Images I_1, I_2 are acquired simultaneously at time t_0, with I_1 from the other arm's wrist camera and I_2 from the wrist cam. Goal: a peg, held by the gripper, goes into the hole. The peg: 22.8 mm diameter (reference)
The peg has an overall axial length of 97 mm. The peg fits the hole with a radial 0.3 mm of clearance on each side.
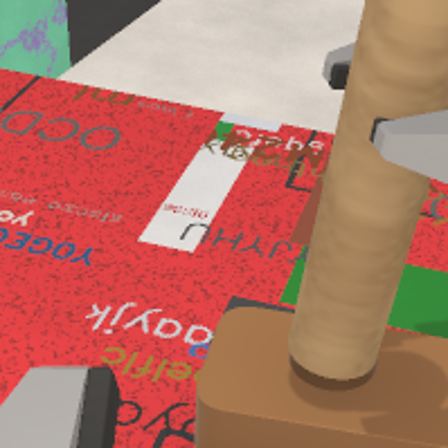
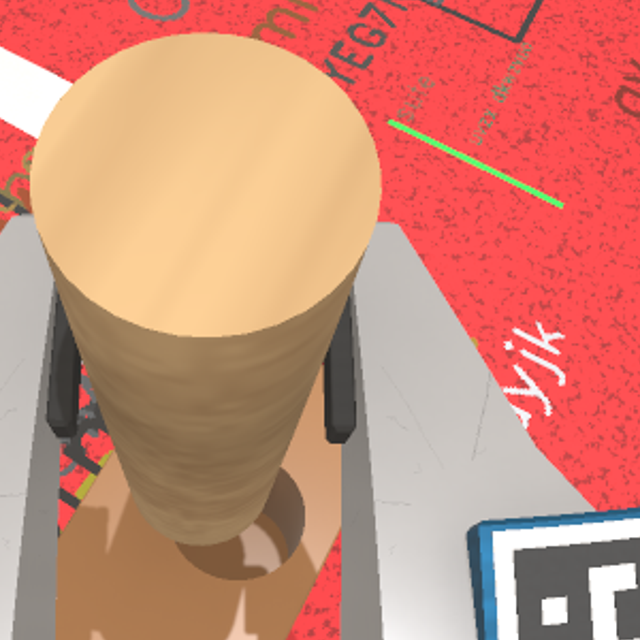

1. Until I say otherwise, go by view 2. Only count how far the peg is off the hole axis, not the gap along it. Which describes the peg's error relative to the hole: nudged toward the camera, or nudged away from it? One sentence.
It's nudged away from the camera.
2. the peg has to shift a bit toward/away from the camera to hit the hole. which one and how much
toward, 3.3 mm
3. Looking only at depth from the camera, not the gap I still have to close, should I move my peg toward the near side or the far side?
Toward the near side.
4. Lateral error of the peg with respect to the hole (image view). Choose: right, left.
Left
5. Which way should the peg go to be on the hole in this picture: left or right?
right
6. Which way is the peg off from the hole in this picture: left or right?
left
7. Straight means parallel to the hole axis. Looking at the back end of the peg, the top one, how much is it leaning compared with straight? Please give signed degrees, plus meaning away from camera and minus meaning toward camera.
-6°
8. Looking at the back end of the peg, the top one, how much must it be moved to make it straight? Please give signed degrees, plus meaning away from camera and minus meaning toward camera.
+6°
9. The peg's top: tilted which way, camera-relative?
Toward the camera.
